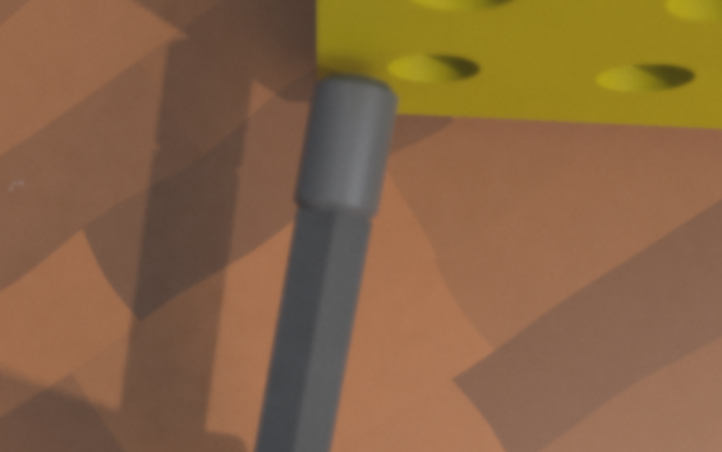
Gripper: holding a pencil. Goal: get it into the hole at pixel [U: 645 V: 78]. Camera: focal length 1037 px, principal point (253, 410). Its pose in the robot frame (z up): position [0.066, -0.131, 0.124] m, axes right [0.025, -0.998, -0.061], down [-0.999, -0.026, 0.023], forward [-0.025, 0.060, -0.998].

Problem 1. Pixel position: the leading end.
(357, 82)
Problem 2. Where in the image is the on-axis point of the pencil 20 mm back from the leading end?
(320, 288)
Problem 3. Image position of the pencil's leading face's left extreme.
(325, 78)
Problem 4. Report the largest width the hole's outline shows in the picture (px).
99
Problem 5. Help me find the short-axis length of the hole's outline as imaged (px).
27
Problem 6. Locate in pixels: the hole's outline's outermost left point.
(596, 78)
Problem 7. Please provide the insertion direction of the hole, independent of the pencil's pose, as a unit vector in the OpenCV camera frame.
[0.06, -1.00, -0.03]
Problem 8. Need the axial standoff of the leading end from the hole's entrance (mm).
2.0
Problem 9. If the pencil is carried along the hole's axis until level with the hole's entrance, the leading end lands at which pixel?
(359, 61)
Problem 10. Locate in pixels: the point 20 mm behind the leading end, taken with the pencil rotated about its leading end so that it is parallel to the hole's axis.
(344, 290)
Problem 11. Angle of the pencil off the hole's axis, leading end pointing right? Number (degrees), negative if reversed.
+7
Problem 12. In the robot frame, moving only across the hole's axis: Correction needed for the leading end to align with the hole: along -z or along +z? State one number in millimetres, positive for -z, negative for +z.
+1.4
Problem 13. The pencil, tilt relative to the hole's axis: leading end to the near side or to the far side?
Near side
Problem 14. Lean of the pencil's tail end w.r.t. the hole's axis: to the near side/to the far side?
Far side
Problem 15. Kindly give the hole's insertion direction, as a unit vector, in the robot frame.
[1.00, -0.04, 0.00]
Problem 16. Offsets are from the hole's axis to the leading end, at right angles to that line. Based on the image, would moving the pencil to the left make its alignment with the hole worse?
Yes
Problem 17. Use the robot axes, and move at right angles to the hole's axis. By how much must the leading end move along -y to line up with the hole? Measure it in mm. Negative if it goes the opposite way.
+27.4
